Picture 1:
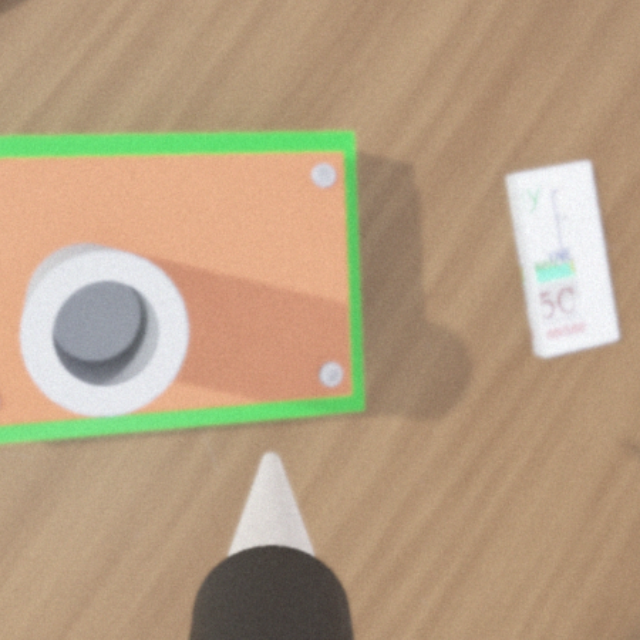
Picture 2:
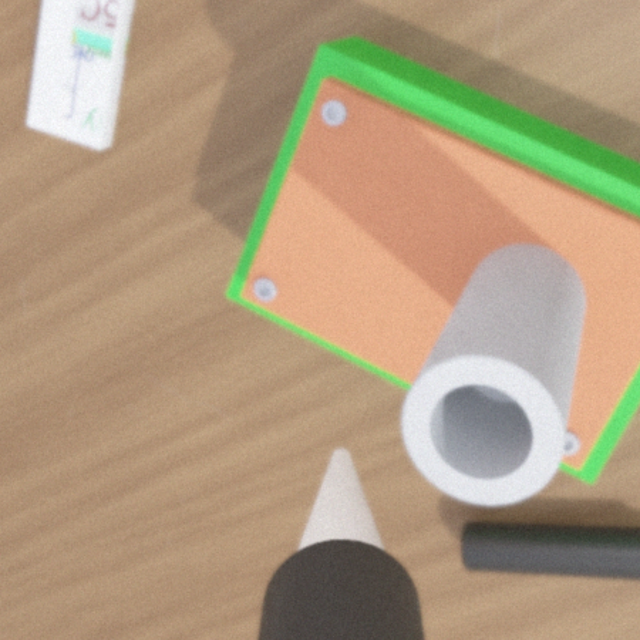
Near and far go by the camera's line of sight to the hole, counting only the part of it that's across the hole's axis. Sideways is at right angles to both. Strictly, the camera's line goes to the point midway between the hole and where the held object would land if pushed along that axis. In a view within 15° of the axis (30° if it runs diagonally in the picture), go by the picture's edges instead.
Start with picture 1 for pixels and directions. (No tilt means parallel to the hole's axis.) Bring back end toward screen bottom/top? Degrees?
Toward screen top, 11.0°

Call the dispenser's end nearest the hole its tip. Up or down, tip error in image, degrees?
Up 11.0°

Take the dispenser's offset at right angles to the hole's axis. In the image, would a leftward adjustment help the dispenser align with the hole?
Yes

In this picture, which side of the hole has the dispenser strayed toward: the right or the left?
It has strayed toward the right.

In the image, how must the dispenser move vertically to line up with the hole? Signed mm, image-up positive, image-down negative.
+10 mm

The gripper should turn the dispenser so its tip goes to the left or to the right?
So the tip goes to the left.

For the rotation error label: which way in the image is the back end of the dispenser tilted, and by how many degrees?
Left, 13.7°
